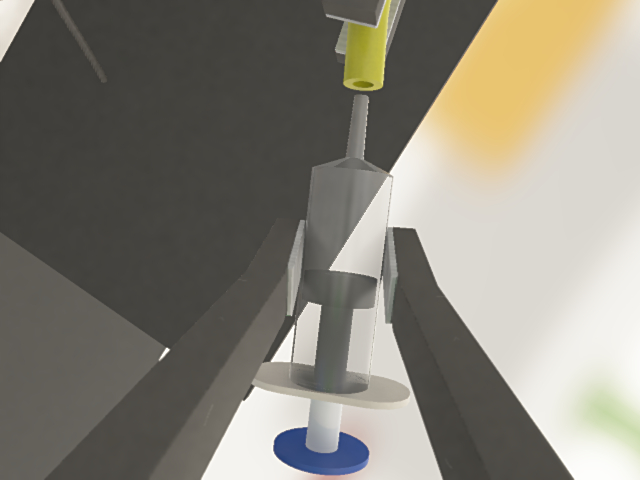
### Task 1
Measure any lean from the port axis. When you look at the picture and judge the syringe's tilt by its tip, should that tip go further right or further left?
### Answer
The tip should go further left.
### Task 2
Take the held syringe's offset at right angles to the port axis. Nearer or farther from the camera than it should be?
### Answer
farther
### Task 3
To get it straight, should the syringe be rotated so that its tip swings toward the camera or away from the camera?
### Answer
Away from the camera
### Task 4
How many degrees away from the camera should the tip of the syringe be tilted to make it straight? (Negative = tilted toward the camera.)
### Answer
4°
